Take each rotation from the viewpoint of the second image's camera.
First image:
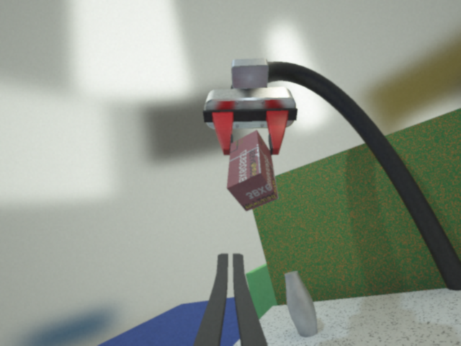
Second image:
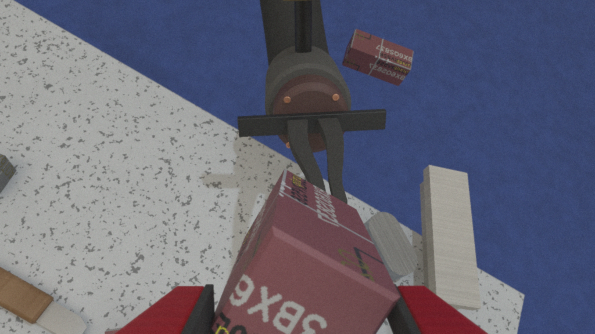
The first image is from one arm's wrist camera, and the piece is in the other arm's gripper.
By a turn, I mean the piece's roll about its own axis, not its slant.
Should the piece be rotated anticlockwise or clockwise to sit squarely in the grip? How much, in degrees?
30 degrees anticlockwise
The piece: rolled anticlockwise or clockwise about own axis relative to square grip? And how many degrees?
30 degrees clockwise
